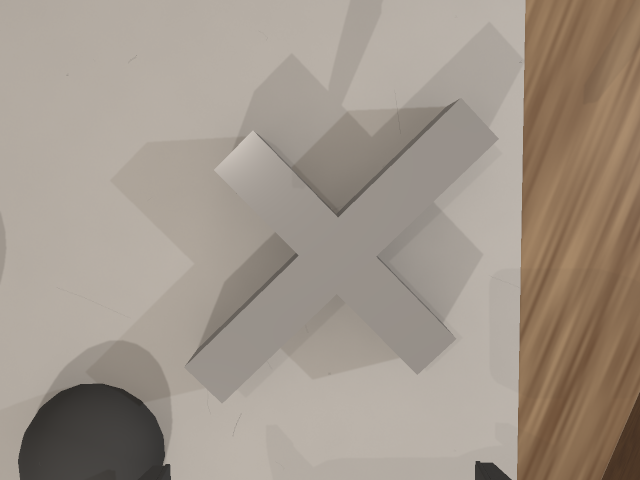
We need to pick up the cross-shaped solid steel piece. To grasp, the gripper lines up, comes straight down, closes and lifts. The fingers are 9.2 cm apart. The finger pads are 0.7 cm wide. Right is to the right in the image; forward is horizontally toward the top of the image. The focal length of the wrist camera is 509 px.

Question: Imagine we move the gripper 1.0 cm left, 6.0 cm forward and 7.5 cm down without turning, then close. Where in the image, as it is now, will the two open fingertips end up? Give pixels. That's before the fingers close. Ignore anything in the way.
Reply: (192, 246) and (403, 244)

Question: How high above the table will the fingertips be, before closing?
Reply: 0.8 cm

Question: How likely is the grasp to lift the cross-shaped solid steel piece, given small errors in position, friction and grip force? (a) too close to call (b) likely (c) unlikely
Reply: b
